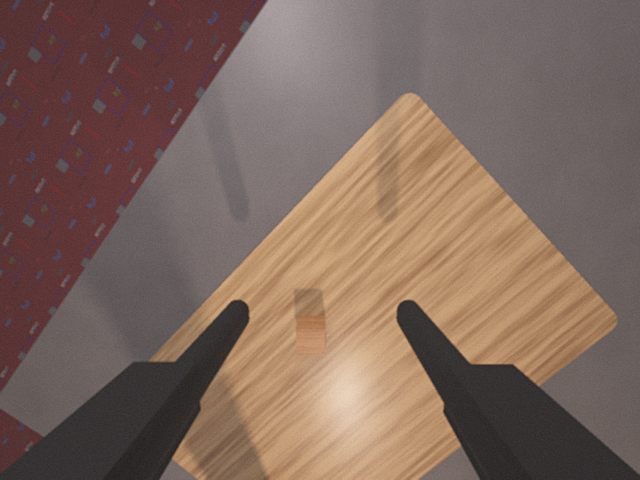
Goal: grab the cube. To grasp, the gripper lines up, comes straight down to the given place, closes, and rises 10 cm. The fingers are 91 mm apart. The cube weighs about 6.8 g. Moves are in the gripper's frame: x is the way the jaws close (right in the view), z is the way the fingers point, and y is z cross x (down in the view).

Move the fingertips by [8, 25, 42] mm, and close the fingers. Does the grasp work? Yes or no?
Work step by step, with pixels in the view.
Open fingertips: [277, 319] and [390, 319]
Their height above the table: 10 mm
Way in: clear.
The fingers overlap it by 12 mm from their tips.
They meet a corner or a slope.
That's too steep for friction to hold.
Answer: No
